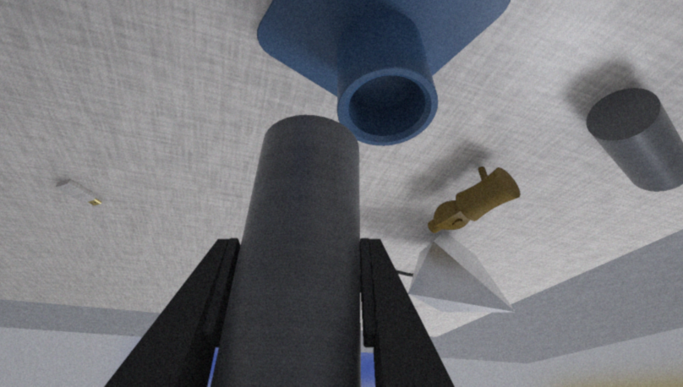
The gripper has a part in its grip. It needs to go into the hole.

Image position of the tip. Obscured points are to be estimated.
x=311, y=150
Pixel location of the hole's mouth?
x=387, y=111
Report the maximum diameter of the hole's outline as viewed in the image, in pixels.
78 px
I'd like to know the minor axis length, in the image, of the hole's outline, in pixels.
59 px
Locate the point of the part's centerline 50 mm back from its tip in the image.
x=294, y=314
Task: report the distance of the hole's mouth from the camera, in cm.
13.7 cm
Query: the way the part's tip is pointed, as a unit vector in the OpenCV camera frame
[0.03, -0.82, 0.57]
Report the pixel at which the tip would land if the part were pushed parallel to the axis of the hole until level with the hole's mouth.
x=315, y=90
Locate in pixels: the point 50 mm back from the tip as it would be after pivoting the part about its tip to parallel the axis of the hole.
x=300, y=311
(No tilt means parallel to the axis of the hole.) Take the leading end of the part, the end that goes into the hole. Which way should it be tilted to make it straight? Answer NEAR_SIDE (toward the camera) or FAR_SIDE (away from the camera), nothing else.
FAR_SIDE
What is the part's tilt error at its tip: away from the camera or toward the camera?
The tip is off by 2° toward the camera.
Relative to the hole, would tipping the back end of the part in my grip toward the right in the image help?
Yes
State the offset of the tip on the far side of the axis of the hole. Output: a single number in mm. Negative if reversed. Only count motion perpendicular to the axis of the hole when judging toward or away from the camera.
-12.0
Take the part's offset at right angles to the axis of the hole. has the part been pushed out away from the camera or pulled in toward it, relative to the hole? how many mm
pulled in toward the camera, 12.0 mm
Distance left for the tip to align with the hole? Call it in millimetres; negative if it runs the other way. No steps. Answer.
-27.1
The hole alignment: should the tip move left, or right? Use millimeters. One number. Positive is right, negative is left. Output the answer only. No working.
27.1
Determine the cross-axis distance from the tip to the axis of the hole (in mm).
29.7 mm
